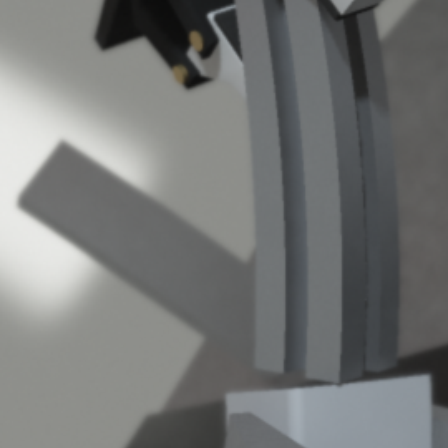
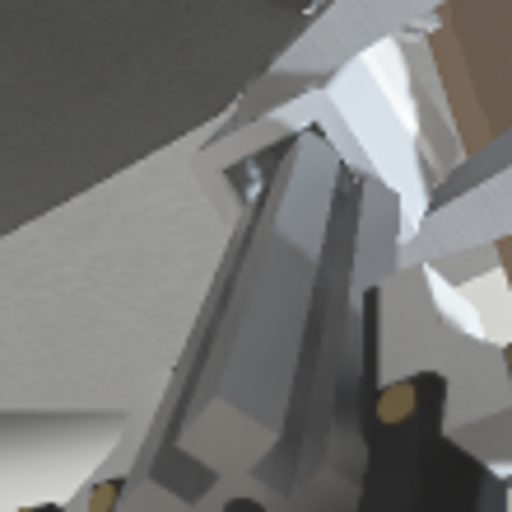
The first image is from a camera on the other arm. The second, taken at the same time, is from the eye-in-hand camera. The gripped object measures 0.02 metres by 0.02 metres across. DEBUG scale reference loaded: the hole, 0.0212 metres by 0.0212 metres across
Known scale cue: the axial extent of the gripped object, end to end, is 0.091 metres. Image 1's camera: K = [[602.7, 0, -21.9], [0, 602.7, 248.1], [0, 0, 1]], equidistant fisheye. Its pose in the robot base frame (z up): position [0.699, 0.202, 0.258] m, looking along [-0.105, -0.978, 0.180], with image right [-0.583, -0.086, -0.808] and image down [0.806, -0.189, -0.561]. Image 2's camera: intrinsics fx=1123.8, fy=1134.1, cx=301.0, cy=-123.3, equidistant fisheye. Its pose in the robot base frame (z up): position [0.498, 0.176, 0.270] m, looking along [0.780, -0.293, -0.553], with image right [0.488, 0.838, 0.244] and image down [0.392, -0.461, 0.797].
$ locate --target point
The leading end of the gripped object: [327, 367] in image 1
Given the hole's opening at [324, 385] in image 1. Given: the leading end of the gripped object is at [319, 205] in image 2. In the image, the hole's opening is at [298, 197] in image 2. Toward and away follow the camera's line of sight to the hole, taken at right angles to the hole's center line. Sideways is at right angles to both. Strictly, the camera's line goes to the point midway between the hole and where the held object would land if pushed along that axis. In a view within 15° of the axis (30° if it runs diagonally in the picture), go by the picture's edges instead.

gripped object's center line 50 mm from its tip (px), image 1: [318, 98]
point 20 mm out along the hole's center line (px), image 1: [317, 283]
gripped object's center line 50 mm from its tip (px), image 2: [288, 335]
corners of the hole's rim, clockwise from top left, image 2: [220, 172], [314, 123], [378, 223], [283, 267]
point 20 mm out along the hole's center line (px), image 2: [260, 250]
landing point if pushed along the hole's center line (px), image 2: [325, 197]
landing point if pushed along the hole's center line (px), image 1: [327, 385]
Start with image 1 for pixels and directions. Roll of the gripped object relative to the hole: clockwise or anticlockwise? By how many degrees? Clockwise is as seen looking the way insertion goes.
anticlockwise, 22°
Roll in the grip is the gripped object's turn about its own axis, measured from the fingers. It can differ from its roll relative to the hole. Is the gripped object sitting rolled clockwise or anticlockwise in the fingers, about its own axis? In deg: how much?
anticlockwise, 22°
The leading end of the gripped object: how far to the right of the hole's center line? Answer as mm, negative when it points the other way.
0.7
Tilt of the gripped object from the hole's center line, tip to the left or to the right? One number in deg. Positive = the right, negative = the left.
-6
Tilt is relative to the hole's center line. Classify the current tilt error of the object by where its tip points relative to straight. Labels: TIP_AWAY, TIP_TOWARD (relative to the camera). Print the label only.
TIP_AWAY
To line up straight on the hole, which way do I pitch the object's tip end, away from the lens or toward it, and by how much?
Toward the lens, 12°
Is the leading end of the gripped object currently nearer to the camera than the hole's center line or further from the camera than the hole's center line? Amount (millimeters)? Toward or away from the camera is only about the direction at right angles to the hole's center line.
nearer, 4.9 mm
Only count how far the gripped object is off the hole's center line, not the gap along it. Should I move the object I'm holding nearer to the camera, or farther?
I should move it farther.
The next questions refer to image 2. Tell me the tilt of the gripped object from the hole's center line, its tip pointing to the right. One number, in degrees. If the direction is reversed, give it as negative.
-7
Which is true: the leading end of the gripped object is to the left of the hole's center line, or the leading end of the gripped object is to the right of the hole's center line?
right
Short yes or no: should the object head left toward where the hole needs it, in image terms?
Yes
